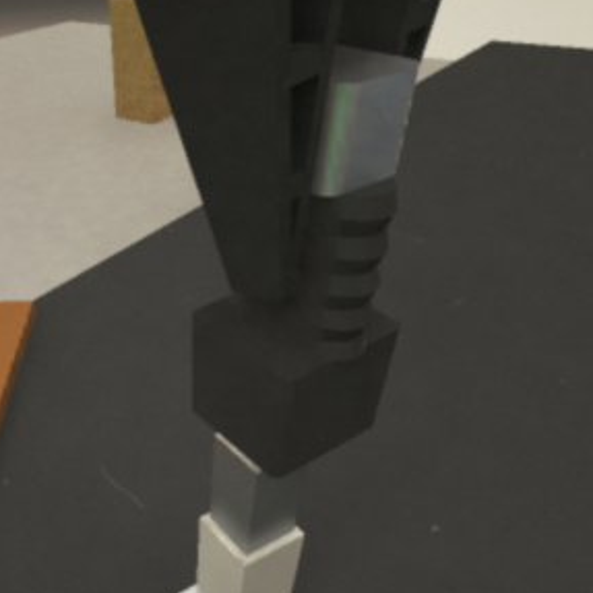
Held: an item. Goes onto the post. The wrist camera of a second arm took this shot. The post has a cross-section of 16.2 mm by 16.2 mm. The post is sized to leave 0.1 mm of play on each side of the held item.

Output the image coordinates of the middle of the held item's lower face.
(280, 416)
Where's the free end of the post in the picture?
(262, 440)
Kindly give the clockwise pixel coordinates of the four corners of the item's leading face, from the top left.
(188, 408), (284, 362), (377, 425), (274, 483)
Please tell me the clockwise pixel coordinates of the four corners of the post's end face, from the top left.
(214, 434), (267, 411), (311, 447), (257, 473)
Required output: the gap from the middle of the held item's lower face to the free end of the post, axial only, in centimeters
1.54
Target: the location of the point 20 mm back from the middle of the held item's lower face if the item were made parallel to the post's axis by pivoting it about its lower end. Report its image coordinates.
(292, 333)
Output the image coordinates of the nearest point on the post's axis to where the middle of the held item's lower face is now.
(269, 388)
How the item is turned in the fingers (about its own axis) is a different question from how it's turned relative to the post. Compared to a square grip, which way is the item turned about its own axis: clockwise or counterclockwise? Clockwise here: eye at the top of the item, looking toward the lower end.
clockwise
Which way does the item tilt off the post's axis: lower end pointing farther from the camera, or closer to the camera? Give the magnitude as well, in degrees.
1.0 deg farther
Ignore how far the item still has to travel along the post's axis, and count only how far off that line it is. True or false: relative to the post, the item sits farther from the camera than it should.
False
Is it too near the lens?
Yes
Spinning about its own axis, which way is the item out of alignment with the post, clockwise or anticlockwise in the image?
It's out anticlockwise.
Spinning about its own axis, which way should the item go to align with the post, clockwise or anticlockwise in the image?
It should go clockwise.
